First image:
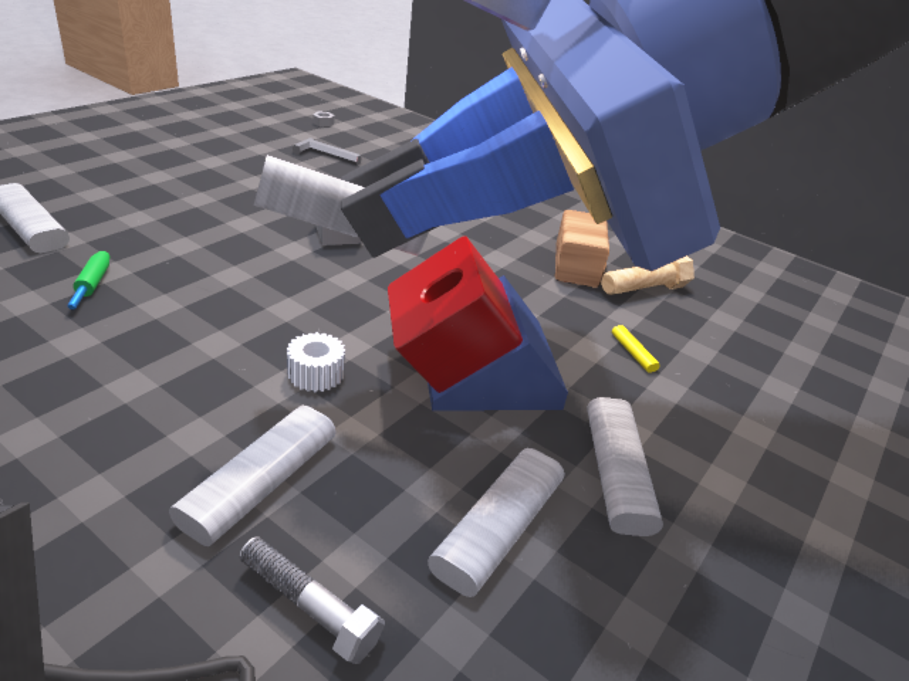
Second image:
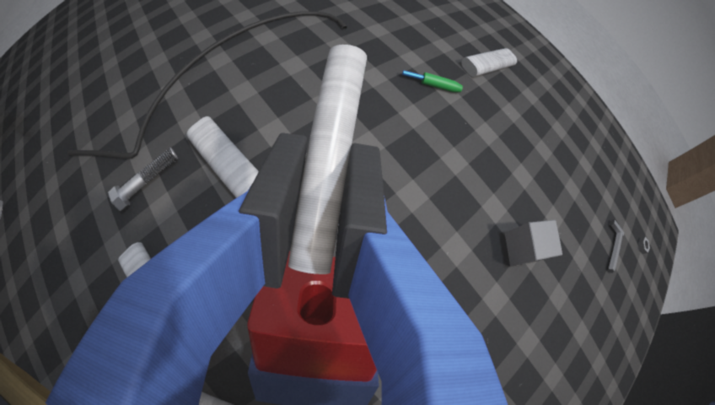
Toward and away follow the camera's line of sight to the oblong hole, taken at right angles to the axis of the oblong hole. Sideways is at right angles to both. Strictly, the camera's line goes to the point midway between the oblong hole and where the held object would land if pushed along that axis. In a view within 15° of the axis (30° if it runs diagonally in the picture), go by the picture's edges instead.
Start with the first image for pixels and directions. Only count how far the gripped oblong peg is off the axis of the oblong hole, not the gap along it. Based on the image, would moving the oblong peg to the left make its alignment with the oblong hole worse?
No
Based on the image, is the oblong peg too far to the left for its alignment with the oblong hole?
No
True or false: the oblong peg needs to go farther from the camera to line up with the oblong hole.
True
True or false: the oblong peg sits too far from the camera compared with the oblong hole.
False
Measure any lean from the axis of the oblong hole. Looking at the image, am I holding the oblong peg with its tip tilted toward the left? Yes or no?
No
